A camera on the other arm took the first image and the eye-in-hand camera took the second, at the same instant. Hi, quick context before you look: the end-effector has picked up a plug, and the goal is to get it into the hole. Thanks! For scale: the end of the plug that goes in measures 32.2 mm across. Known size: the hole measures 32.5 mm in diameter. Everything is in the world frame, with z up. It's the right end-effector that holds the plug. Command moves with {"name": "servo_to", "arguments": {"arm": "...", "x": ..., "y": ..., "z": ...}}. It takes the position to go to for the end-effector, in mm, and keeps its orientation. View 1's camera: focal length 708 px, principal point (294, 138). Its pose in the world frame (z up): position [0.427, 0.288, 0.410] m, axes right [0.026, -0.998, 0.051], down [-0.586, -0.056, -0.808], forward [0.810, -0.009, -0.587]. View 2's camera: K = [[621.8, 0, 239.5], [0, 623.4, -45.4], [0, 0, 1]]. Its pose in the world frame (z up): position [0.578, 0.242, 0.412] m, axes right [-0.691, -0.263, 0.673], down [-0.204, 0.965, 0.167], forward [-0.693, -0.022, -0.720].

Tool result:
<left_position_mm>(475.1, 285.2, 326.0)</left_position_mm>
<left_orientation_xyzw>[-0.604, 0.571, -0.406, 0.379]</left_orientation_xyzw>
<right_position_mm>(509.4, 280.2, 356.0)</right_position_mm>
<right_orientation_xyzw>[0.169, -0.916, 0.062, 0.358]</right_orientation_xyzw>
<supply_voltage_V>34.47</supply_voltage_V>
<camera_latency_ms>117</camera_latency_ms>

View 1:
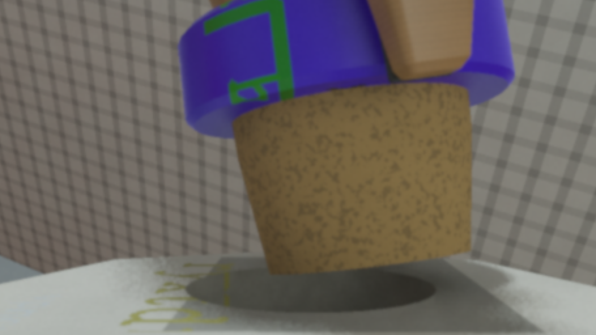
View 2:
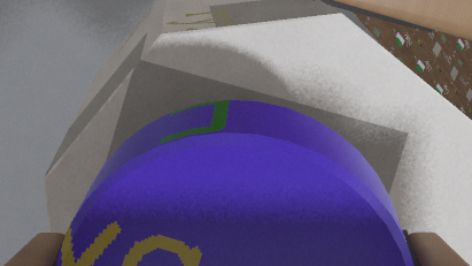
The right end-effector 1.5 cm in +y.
{"name": "servo_to", "arguments": {"arm": "right", "x": 509.4, "y": 295.2, "z": 356.0}}
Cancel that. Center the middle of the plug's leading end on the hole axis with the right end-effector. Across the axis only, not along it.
{"name": "servo_to", "arguments": {"arm": "right", "x": 506.9, "y": 288.2, "z": 357.3}}
